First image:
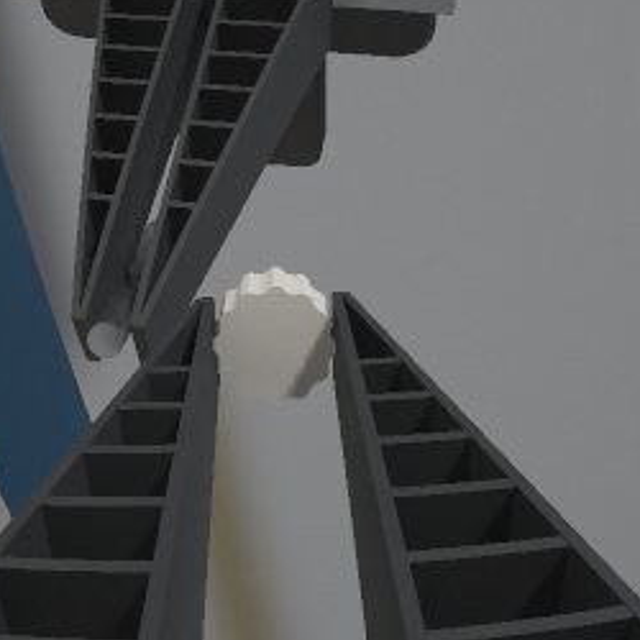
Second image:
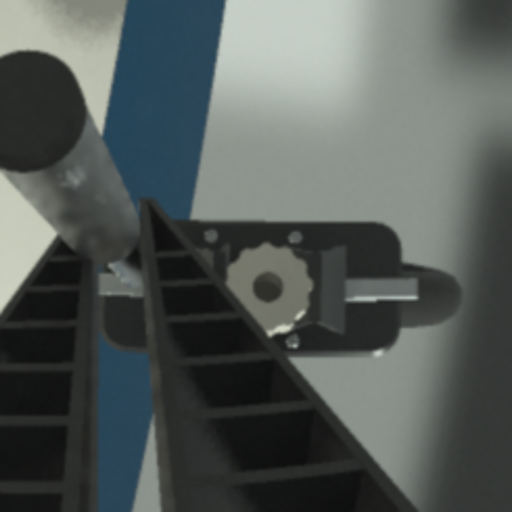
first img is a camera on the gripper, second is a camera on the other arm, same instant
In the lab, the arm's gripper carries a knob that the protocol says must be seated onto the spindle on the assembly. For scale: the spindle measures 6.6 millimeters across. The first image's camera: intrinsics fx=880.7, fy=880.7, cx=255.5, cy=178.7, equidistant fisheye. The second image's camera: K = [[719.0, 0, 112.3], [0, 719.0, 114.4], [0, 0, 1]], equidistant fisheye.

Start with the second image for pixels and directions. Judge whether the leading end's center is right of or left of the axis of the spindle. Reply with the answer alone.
Right
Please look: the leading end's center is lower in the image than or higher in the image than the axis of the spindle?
Lower
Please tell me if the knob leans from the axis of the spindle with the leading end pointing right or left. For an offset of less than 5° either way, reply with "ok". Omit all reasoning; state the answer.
ok
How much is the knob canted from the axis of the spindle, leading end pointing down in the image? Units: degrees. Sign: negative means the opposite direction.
0.0
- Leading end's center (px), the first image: (274, 322)
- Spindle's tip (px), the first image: (105, 340)
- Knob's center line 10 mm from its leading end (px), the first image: (274, 339)
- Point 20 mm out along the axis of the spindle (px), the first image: (83, 378)
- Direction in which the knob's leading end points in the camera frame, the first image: [0.01, -0.12, 0.99]
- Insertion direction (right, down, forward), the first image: [0.01, -0.12, 0.99]
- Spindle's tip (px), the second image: (133, 272)
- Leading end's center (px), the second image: (268, 287)
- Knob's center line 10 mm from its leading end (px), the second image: (265, 294)
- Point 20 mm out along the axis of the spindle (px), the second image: (143, 287)
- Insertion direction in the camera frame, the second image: [-0.15, -0.39, -0.91]
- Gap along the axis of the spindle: 0.02 cm
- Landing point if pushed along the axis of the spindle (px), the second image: (268, 287)
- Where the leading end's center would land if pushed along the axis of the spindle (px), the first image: (274, 322)
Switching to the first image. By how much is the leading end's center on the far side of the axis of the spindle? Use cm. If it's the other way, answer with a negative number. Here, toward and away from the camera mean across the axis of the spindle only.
-1.22
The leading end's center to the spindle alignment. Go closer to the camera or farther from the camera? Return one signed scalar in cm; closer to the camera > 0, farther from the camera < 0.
-1.22
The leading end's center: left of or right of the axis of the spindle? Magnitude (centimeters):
Right, 2.75 cm
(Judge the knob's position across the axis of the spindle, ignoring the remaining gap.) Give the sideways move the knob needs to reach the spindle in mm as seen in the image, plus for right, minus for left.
-27.5 mm
